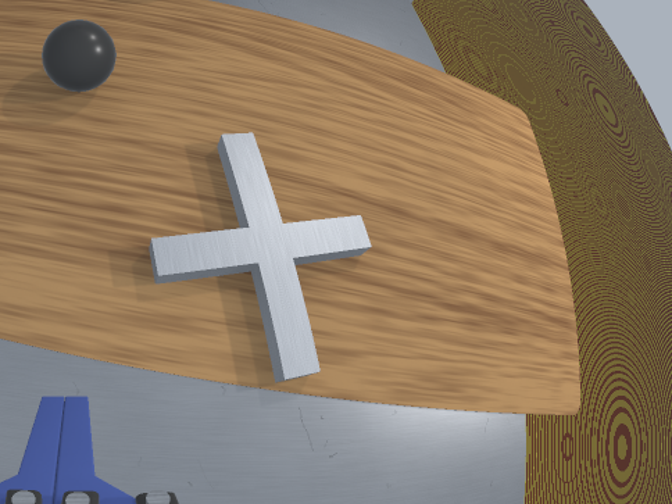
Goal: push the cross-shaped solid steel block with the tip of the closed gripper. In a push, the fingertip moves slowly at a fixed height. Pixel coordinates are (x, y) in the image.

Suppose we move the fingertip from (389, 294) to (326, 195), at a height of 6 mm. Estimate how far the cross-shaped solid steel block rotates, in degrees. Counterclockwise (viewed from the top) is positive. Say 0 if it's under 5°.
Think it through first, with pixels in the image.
In the image, it goes mostly up.
The center of mass is at (267, 247).
The push's line passes right of the center of mass.
Pushing up, right of the center of mass, turns it counterclockwise.
Answer: 30
